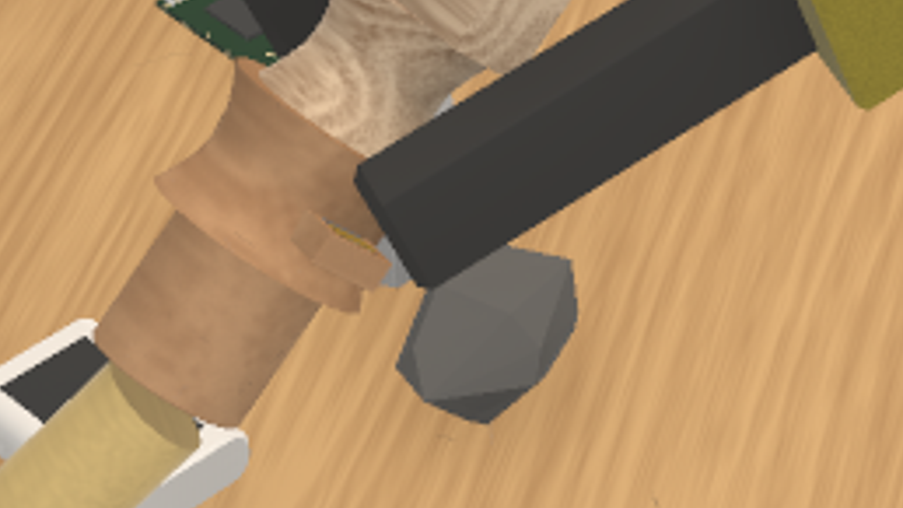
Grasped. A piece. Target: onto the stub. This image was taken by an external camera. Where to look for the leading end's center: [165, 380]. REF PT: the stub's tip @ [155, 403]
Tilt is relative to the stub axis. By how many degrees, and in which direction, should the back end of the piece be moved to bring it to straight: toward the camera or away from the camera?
6.1°, toward the camera
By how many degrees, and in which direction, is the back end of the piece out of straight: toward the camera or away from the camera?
6.1°, away from the camera
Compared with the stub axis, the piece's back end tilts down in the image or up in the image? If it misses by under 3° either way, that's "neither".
up
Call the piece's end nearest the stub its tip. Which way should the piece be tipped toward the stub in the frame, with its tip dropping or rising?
rising
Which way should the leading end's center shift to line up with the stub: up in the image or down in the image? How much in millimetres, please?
1.5 mm down
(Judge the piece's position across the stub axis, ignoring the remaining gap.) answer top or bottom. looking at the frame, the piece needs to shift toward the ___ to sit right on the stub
bottom
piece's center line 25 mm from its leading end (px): [266, 231]
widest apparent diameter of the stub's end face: 124 px
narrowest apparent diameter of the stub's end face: 40 px
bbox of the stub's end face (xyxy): [110, 357, 200, 450]
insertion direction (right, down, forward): [-0.72, 0.69, 0.02]
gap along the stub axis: 3.0 mm
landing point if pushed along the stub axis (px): [149, 394]
